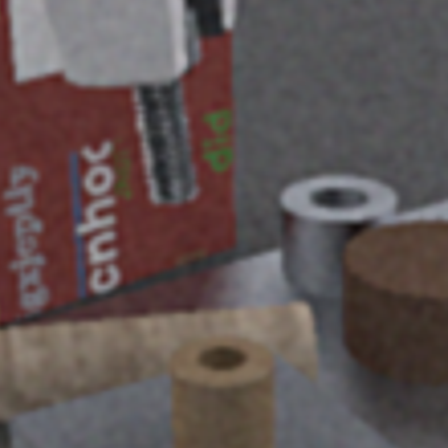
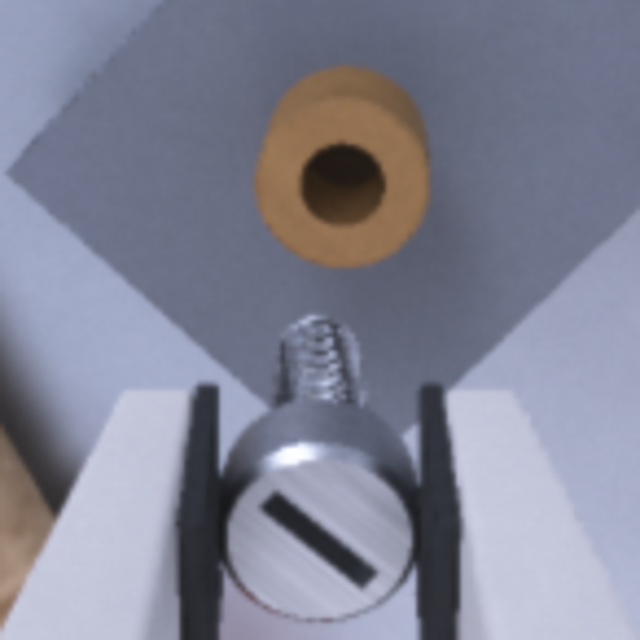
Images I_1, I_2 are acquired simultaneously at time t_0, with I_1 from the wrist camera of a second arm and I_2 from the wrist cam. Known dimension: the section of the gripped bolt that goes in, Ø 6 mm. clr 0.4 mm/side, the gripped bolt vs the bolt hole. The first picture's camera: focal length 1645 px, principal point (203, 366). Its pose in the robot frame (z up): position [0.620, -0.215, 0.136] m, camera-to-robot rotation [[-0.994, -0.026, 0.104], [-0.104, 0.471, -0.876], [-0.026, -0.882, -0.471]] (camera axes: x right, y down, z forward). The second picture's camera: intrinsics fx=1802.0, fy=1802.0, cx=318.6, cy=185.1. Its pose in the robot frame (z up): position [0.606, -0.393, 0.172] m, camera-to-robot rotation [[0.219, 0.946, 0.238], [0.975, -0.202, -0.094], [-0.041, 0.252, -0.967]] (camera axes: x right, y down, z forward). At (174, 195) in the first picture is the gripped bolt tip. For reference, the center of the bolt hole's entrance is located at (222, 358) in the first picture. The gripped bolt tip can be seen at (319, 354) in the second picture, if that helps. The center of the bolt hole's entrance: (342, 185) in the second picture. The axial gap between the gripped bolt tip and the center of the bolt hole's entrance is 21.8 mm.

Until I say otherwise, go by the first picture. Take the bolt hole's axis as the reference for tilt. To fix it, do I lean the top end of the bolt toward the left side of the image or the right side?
Right side
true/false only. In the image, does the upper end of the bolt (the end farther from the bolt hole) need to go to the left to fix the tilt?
false
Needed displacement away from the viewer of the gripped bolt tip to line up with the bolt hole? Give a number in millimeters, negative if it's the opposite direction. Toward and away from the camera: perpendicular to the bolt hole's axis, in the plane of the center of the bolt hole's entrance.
-3
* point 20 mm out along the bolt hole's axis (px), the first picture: (218, 216)
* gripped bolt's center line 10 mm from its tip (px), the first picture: (162, 120)
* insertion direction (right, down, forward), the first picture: [0.03, 0.88, 0.47]
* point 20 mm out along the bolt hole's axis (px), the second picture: (334, 259)
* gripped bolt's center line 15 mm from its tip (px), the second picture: (319, 464)
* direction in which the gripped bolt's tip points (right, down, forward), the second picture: [0.00, -0.35, 0.94]
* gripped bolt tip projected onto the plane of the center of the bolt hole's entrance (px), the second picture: (330, 260)
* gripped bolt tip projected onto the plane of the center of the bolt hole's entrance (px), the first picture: (180, 349)
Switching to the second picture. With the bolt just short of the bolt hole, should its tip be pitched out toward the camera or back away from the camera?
Back away from the camera
